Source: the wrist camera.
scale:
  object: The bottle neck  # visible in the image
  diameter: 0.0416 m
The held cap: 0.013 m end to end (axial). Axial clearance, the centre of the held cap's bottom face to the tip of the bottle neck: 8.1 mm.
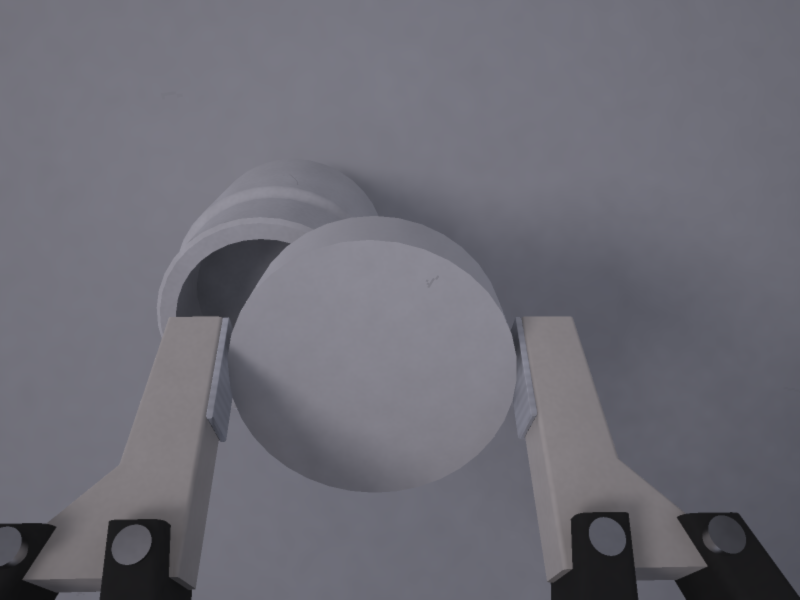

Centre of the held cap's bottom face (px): [375, 339]

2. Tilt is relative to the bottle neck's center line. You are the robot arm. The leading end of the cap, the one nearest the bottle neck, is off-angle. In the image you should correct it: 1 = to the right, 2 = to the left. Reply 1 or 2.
2
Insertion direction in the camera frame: [-0.04, -0.40, 0.92]
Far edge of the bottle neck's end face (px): [255, 413]
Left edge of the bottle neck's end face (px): [160, 306]
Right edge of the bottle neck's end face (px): [372, 343]
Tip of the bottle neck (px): [268, 325]
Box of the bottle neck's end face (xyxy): [160, 224, 373, 414]
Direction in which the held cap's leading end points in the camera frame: [0.00, -0.39, 0.92]
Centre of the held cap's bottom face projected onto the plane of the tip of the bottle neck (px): [375, 320]

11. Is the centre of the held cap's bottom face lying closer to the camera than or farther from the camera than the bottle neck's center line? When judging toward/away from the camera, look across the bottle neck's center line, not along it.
Closer
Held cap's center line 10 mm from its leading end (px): [373, 367]
